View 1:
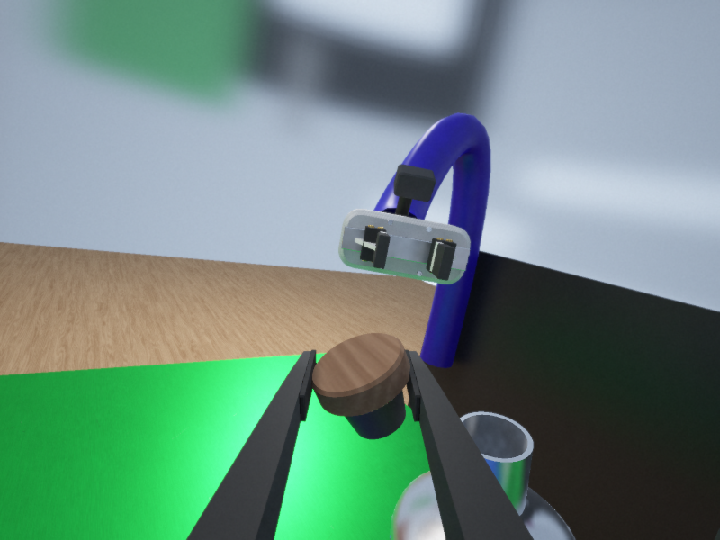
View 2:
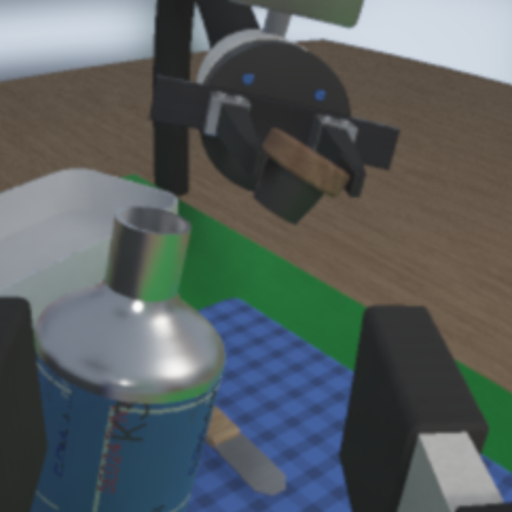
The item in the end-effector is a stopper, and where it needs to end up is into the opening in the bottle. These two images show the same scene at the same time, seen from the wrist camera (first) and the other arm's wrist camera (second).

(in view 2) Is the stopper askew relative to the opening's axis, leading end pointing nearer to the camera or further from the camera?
nearer

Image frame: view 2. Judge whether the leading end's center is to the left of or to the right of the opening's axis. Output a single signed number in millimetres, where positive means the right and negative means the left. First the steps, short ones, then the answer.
Leading end at [274, 210], opening at [153, 220]
Gap along the axis ≈ 10.3 mm
Pushed straight in, it lands at [267, 237]
Its miss has a component of 116.0 px to the right
Scale that way ≈ 2.9 px/mm
Offset = 116.0 / 2.9 = 40.0 mm
Answer: 40.0

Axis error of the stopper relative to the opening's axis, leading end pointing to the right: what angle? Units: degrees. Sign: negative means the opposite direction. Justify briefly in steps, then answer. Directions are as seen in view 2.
Leading end at [274, 210]
20 mm back along its center line: [305, 161]
If it were straight, that would be at [288, 155]
The difference has a component of 19.3 px to the right
At about 2.92 px/mm, that's 19.3 / 2.92 = 6.6 mm
Its tail end leans asin(6.6 / 20) = 19° that way, so its leading end points to the left
Answer: -19

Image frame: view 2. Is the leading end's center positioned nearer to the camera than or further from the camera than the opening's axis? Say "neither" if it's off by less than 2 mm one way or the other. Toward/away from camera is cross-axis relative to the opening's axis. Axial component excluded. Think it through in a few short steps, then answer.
View 2: leading end at [274, 210], opening at [153, 220]
View 1: leading end at [380, 417], opening at [492, 434]
Let g be the gap along the axis, d the offset away from view 2's camera, and s the offset to the right in view 2
s ≈ 39.9 mm
In view 2 it looks 11.3 mm out along the axis: 0.95 g + 0.32 d - 0.03 s = 11.3
In view 1 it looks -3.4 mm out along the axis: 0.81 g - 0.56 d - 0.17 s = -3.4
Solving: g = 10.2 mm, d = 8.7 mm
Answer: further

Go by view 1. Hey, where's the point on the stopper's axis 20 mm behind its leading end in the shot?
[360, 370]

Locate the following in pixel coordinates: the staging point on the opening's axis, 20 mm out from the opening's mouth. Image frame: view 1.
[498, 384]

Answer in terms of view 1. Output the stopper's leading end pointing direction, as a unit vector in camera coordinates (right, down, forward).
[0.34, 0.89, 0.31]

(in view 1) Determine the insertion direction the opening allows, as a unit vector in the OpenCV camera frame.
[0.00, 0.97, 0.25]

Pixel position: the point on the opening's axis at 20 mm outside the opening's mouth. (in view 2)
[163, 163]

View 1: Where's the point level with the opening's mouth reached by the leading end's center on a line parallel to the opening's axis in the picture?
[379, 443]

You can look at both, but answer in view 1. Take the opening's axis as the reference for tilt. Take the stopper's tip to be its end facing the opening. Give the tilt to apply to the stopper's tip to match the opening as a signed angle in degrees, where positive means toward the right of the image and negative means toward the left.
-18°

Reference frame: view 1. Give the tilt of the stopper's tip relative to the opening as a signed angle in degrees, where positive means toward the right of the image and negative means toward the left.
+18°
